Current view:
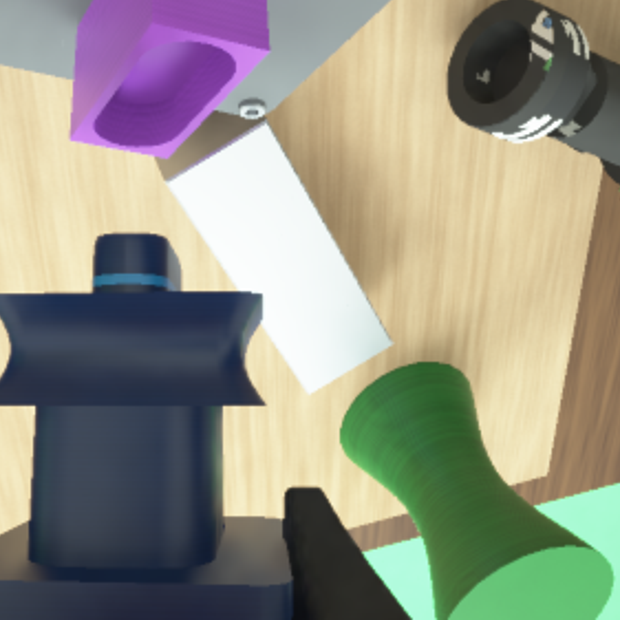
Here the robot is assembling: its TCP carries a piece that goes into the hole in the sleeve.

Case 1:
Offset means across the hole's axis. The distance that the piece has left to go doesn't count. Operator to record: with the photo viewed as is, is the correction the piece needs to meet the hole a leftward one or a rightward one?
Rightward
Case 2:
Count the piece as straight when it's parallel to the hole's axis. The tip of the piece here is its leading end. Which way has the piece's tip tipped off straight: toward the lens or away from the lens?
Toward the lens, by 10.4°.
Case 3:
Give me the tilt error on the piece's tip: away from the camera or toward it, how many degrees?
Toward the camera, 10.4°
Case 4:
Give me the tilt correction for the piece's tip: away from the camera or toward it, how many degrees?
Away from the camera, 10.4°
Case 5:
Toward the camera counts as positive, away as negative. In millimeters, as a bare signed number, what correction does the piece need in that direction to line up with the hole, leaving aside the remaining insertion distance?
6.3
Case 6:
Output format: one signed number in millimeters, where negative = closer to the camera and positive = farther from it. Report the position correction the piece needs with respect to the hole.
-6.3
